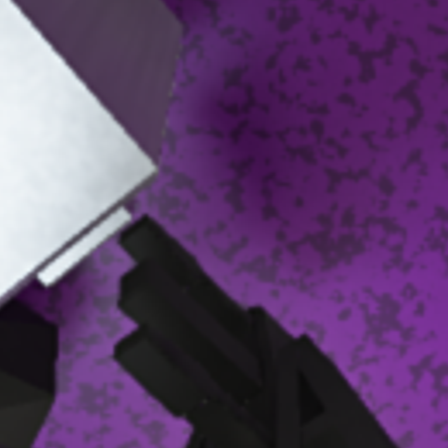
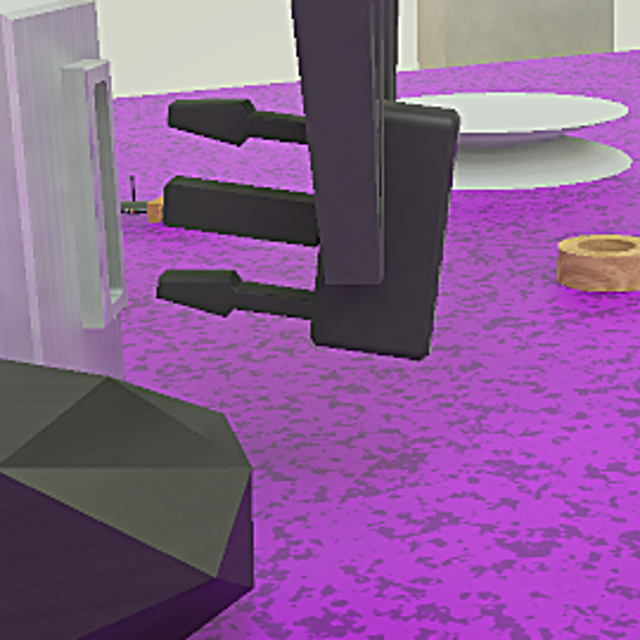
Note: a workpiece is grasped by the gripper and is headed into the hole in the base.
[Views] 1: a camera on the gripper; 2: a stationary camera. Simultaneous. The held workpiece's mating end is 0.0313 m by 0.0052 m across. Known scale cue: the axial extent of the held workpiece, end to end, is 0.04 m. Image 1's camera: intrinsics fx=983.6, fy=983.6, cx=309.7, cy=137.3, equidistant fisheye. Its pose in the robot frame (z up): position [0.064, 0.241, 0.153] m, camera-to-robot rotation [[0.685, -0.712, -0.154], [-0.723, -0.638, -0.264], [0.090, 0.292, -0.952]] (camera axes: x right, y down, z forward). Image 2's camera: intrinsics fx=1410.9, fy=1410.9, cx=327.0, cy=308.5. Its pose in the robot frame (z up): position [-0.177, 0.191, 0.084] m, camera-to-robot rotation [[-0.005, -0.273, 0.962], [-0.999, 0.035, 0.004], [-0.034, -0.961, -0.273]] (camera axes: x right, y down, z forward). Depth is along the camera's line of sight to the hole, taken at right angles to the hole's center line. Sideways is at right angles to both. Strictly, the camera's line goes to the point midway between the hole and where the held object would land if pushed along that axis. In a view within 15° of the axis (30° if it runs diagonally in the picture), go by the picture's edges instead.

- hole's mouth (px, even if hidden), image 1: (109, 190)
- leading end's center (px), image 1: (131, 279)
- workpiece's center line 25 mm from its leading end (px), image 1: (258, 397)
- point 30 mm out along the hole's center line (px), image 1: (269, 361)
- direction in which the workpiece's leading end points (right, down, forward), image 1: [-0.59, -0.69, -0.41]
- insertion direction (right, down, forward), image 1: [-0.61, -0.74, -0.28]
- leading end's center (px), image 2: (166, 200)
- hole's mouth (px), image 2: (108, 193)
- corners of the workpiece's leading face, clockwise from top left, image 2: (168, 105), (177, 98), (165, 288), (156, 299)
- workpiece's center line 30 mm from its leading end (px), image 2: (376, 228)
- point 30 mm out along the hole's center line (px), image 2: (311, 191)
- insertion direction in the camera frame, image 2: [-0.99, -0.01, 0.15]
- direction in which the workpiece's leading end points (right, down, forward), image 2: [-0.98, -0.14, 0.11]
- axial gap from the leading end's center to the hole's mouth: 10.2 mm
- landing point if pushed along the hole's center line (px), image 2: (97, 200)
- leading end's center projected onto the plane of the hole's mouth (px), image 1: (74, 218)
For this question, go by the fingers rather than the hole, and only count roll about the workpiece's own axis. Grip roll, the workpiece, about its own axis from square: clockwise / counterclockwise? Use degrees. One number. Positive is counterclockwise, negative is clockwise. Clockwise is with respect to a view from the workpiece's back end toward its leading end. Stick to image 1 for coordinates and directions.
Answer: -1
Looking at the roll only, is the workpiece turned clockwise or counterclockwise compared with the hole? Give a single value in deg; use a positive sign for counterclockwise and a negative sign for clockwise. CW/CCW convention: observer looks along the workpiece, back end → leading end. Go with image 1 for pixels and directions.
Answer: 2
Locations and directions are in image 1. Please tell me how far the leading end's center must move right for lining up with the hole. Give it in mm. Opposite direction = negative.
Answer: 5.4
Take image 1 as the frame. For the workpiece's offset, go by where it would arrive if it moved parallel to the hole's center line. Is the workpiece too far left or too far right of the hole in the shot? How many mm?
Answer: Left, 5.4 mm
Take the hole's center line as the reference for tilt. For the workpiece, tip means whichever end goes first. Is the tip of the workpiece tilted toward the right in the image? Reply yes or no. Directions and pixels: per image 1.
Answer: no
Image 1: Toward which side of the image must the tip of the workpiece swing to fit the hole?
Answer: Right
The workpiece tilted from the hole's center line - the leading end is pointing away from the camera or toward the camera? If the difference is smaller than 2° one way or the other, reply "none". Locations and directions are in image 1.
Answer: toward
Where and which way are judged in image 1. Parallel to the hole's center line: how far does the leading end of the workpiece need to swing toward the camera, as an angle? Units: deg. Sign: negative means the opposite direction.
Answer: -8
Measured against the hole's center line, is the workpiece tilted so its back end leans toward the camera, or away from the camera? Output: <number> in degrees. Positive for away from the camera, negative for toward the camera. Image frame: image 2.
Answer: 1
